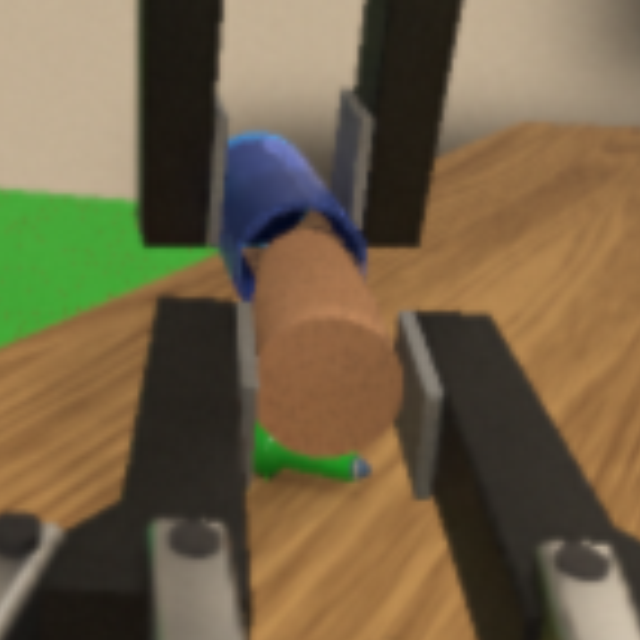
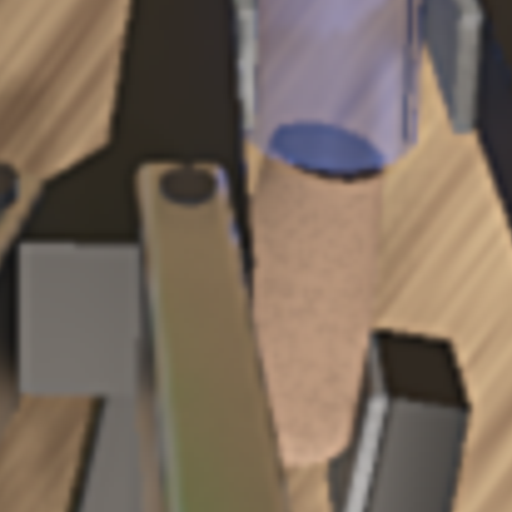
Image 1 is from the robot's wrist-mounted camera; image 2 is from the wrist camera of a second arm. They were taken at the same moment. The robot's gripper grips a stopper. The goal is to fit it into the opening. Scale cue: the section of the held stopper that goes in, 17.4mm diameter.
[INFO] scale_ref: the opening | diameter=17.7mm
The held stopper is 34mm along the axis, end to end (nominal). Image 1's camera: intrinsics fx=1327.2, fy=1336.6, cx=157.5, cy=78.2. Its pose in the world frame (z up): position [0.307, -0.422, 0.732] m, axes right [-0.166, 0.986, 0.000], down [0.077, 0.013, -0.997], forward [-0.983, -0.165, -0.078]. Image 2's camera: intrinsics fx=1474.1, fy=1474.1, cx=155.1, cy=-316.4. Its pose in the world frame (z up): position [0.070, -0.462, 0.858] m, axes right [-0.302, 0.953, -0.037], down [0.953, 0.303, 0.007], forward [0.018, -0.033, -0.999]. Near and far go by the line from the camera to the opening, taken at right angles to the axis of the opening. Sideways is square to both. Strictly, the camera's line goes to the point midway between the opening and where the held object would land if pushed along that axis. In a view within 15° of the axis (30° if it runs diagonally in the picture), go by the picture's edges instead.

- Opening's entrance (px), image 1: [300, 267]
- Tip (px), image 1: [304, 274]
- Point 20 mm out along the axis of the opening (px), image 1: [334, 322]
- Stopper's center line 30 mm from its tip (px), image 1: [323, 372]
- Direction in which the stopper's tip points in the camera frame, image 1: [0.03, -0.26, 0.97]
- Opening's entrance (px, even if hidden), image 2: [328, 130]
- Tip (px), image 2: [327, 151]
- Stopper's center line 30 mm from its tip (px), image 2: [281, 379]
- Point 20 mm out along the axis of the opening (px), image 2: [322, 291]
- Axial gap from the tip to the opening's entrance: 2.6 mm
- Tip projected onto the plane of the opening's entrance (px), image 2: [328, 129]
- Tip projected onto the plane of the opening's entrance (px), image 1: [300, 267]

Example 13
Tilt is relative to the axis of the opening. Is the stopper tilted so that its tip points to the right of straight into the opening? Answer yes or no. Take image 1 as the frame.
yes
